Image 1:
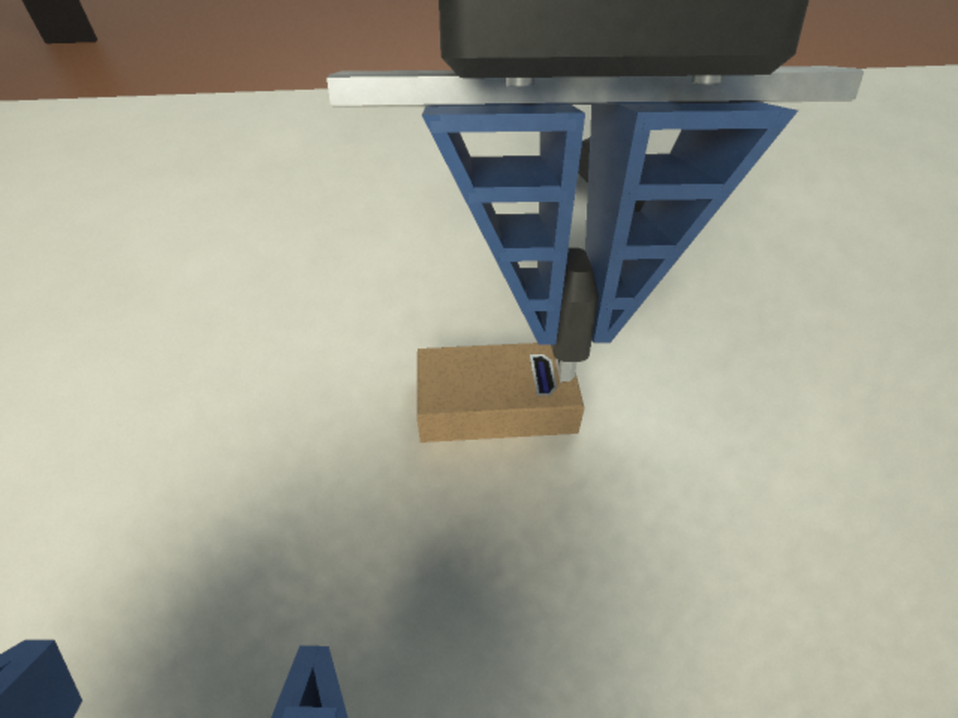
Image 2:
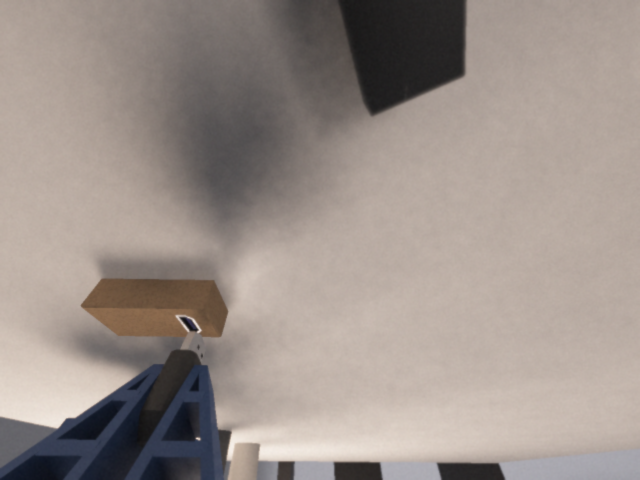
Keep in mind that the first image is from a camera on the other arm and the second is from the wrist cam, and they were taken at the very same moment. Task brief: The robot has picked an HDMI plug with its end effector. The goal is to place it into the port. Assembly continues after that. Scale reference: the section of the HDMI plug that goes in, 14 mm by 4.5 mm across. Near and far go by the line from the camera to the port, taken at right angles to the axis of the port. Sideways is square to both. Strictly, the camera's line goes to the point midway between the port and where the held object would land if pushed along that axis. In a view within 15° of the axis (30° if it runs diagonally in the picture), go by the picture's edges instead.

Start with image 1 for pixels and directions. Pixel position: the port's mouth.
(543, 374)
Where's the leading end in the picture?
(564, 366)
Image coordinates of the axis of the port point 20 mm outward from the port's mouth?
(550, 326)
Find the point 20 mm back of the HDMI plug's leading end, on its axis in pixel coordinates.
(571, 307)
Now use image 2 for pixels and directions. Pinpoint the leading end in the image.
(198, 341)
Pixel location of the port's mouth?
(190, 324)
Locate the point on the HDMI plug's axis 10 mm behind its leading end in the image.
(188, 366)
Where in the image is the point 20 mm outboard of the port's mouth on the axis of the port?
(169, 377)
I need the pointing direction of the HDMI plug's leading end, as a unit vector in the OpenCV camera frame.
[0.00, -0.57, 0.82]
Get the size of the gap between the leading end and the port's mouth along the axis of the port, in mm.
6
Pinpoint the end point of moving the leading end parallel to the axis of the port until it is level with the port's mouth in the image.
(203, 327)
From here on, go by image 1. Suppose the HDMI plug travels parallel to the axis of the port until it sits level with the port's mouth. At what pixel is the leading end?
(561, 379)
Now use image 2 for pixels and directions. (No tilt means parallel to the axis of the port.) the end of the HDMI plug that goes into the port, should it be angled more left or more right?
left
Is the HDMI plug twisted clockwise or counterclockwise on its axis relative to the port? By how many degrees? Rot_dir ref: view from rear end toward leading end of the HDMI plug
2 degrees clockwise
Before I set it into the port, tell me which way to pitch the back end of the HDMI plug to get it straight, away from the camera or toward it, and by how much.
Away from the camera by 9°
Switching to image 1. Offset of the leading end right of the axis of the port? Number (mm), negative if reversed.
5
